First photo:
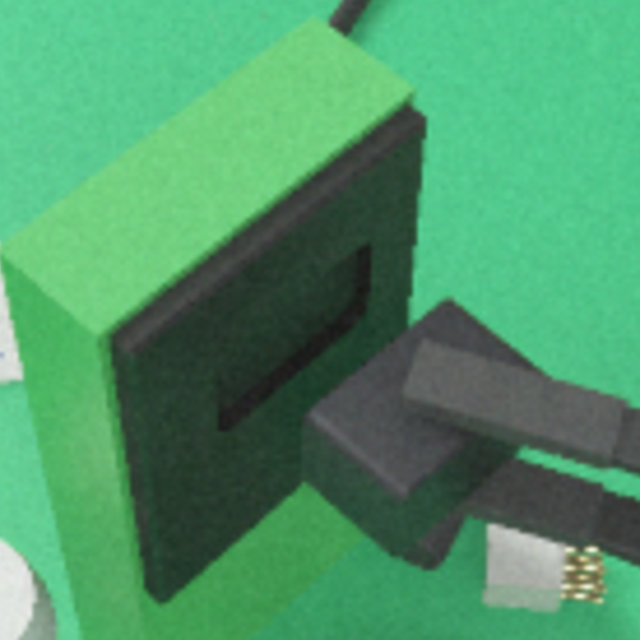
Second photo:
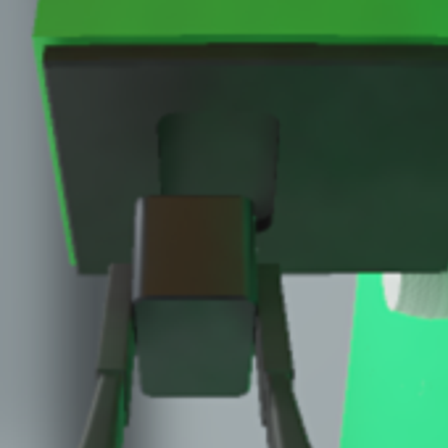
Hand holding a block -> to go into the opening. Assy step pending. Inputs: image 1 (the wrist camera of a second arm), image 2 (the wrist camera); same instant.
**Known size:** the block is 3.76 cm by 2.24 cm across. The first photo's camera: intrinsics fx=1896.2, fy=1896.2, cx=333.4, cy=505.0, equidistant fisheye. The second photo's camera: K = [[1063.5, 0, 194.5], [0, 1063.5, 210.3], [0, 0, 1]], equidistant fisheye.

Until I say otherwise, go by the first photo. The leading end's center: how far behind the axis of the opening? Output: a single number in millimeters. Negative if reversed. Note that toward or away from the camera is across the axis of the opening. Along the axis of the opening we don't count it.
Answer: -4.3
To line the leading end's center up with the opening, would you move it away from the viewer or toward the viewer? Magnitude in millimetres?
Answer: away, 4.3 mm
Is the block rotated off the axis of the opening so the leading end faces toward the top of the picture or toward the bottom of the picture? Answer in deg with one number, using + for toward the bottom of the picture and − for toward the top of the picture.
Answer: 0
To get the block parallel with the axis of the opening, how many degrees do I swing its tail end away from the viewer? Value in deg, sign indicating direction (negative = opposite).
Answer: 0
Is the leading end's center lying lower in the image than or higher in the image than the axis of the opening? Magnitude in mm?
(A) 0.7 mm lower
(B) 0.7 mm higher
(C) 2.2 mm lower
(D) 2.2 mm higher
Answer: D
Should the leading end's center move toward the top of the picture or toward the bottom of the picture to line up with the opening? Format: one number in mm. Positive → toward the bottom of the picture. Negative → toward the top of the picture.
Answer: 2.2
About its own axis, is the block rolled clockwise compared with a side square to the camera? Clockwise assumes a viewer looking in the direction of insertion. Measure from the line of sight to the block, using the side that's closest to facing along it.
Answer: yes
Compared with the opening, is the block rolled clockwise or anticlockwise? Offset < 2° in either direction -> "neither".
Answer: neither
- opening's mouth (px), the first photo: [295, 338]
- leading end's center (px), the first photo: [374, 386]
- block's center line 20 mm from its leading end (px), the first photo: [457, 456]
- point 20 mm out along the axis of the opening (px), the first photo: [374, 403]
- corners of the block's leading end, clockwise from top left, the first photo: [302, 415], [448, 293], [440, 361], [300, 479]
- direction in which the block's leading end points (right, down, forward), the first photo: [-0.71, -0.62, 0.34]
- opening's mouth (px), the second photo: [218, 176]
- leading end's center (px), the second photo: [195, 252]
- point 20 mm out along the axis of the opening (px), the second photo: [219, 253]
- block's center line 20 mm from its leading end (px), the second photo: [195, 337]
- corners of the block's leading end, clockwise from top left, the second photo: [138, 195], [251, 195], [244, 301], [145, 301]
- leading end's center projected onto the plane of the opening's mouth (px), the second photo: [195, 176]
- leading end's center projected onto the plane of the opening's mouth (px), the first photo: [295, 322]
